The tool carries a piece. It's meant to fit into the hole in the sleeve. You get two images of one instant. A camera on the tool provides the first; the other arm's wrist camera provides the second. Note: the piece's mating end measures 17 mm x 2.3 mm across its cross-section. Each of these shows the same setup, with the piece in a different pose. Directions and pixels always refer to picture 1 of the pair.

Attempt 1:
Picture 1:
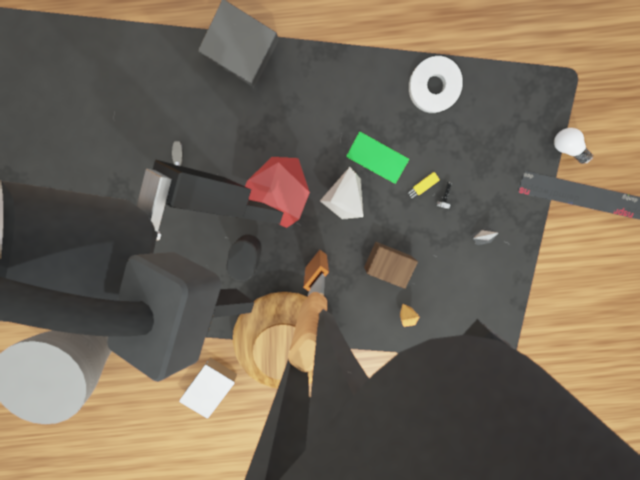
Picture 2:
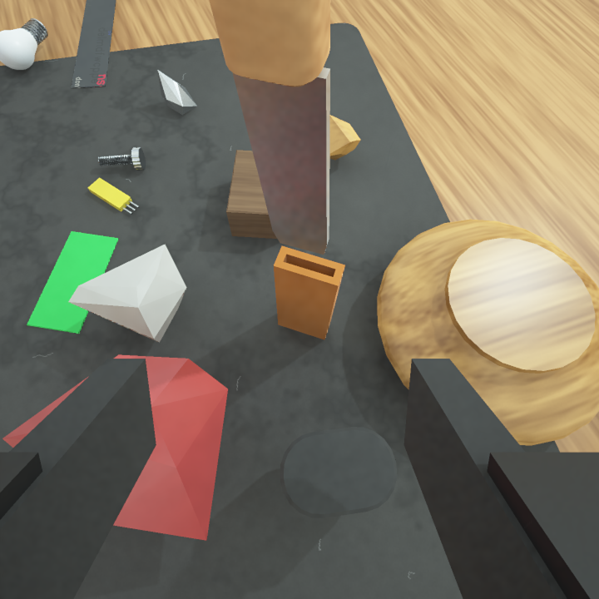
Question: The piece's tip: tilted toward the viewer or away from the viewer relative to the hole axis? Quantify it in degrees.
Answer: Away, 6 degrees
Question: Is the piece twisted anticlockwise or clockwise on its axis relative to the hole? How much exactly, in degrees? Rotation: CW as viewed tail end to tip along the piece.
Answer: 0 degrees
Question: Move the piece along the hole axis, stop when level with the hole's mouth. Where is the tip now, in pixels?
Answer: [317, 276]

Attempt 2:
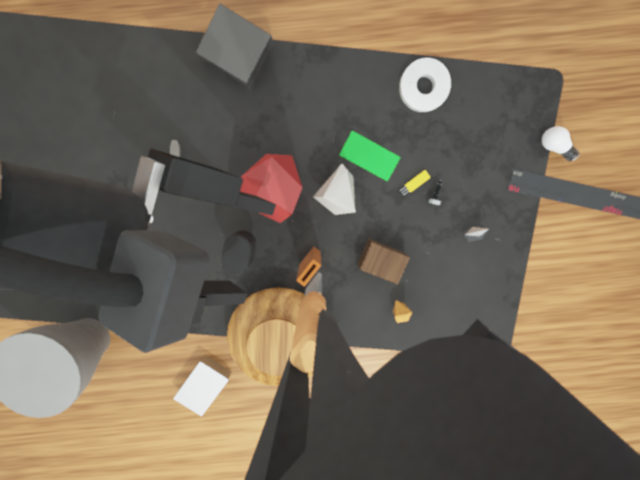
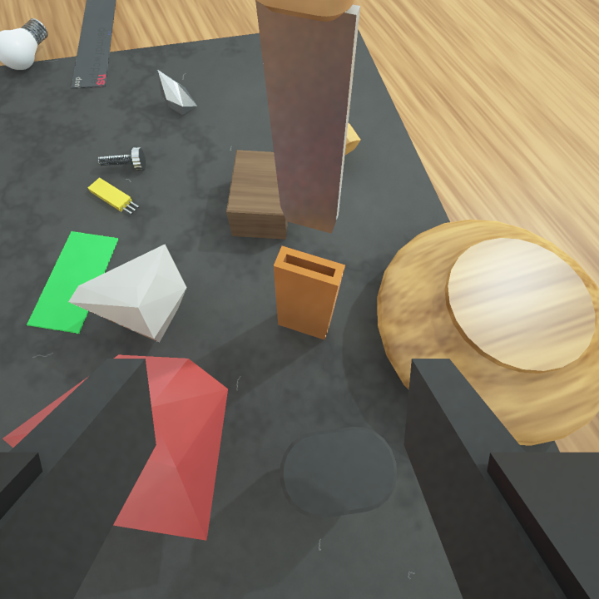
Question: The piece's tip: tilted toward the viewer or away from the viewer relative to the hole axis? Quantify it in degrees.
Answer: Away, 3 degrees
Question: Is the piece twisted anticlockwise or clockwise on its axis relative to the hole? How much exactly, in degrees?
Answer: 0 degrees
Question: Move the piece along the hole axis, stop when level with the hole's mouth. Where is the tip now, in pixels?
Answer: [313, 273]

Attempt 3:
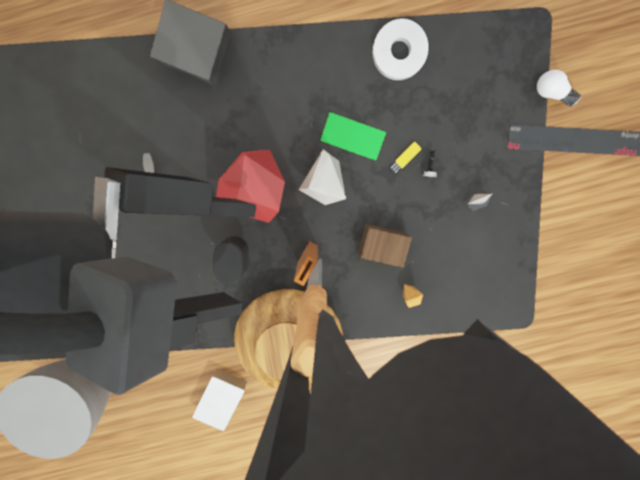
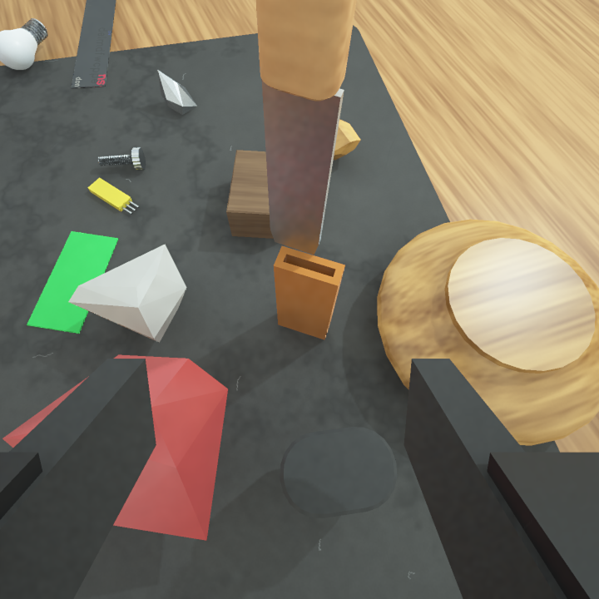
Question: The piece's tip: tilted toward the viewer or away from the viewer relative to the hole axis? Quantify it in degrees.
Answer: Toward, 1 degree
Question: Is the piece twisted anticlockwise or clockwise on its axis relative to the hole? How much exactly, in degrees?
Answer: Clockwise, 1 degree
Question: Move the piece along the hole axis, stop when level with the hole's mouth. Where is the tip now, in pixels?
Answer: [315, 266]
